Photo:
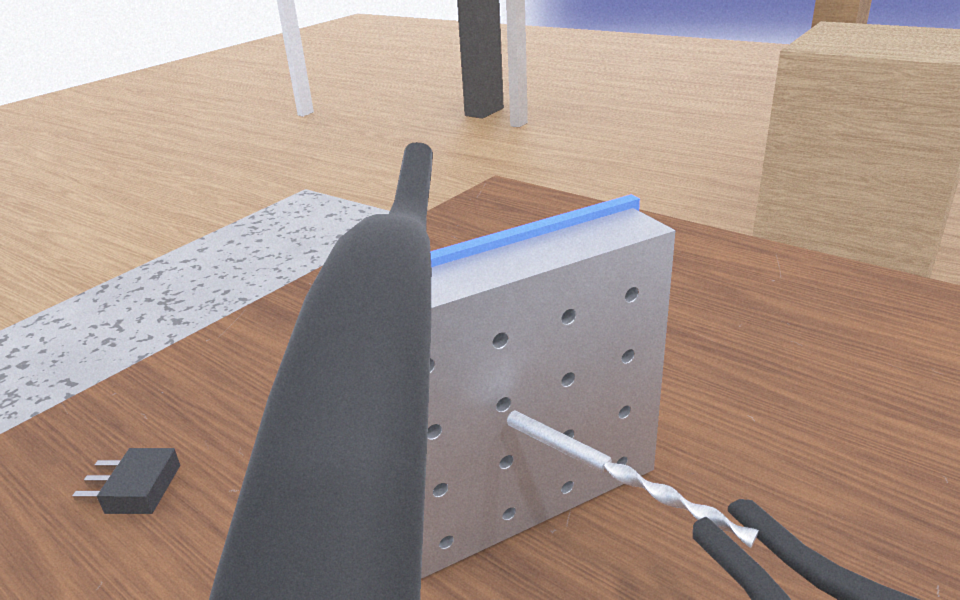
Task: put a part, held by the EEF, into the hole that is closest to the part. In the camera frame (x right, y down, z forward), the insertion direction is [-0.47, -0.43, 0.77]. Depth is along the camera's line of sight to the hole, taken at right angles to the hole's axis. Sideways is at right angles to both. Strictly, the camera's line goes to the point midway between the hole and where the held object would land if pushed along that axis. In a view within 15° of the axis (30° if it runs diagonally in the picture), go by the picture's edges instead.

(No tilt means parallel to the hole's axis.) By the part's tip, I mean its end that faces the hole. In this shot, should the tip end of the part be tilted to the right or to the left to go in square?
It should be tilted to the right.

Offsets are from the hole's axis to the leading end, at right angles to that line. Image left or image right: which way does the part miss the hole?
Image left

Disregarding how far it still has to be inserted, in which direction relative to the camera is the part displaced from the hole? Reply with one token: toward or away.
away

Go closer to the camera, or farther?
Closer.

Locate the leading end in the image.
(511, 417)

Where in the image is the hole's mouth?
(503, 404)

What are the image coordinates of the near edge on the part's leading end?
(509, 414)

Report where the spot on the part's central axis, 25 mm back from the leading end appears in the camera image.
(583, 453)

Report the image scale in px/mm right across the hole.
3.4

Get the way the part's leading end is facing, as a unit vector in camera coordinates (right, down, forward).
[-0.76, -0.30, 0.57]

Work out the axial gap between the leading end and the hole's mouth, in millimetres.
4

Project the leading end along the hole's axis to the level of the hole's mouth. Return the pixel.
(503, 409)

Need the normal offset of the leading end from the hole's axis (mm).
2
